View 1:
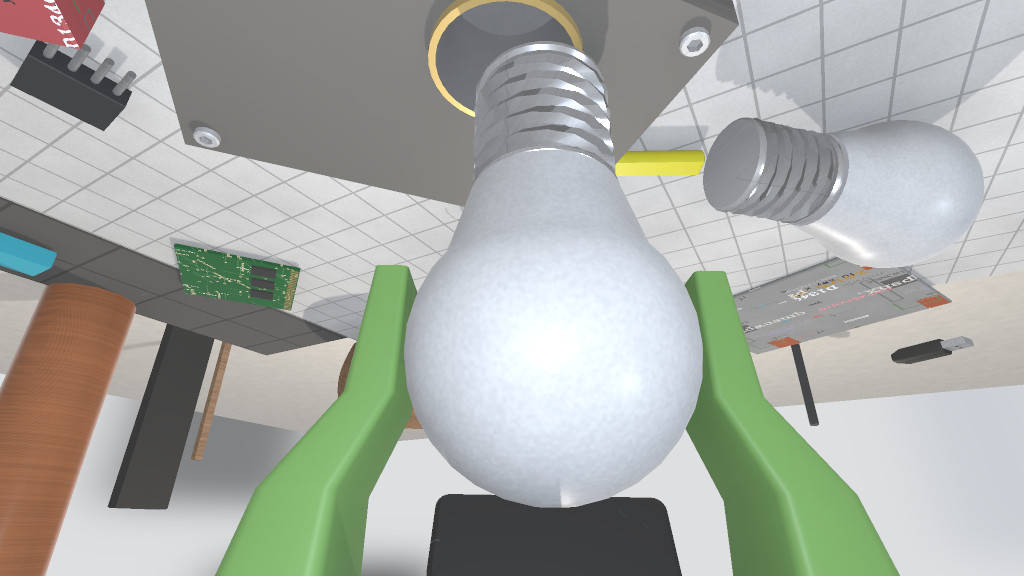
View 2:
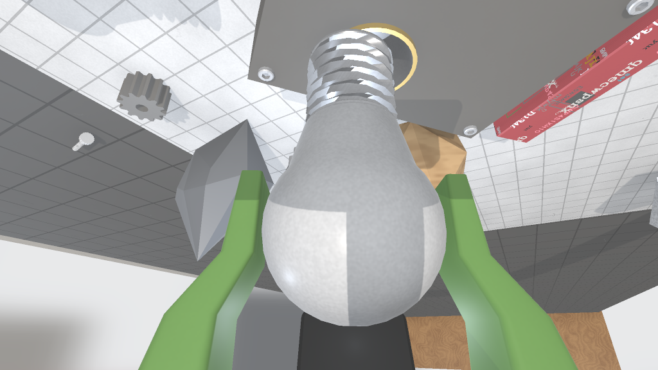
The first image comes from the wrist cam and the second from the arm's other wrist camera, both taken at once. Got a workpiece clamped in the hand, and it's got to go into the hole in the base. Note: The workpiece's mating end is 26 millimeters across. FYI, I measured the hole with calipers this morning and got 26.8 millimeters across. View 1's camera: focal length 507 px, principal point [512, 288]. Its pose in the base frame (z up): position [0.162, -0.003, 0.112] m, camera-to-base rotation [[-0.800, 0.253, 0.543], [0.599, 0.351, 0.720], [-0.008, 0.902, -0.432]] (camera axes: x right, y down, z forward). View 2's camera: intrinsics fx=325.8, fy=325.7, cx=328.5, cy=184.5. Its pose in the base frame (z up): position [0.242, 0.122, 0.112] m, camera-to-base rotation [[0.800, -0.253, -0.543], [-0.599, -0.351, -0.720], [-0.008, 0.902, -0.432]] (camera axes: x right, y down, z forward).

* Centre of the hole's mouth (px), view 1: [505, 67]
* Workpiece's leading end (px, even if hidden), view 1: [540, 94]
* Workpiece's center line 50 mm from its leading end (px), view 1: [549, 329]
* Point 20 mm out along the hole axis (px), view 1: [504, 148]
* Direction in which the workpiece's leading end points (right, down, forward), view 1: [0.00, -0.89, 0.46]
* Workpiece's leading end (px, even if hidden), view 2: [350, 61]
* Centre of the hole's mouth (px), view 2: [370, 67]
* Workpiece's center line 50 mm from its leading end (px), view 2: [352, 215]
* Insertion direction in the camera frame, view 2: [0.01, -0.90, 0.43]
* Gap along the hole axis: 2.3 mm
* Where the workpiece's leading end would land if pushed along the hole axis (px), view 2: [349, 56]
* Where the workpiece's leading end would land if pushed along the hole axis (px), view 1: [540, 86]

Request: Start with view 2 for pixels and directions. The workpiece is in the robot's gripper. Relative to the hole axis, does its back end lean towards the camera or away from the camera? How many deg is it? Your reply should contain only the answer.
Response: Away, 1 deg

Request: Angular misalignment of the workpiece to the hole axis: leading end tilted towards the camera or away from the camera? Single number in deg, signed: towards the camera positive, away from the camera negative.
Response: 1

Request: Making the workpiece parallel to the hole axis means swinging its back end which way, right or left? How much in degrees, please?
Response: Right, 1 deg

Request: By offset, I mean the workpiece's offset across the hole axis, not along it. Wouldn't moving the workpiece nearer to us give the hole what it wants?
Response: No

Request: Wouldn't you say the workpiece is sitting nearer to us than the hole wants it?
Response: Yes
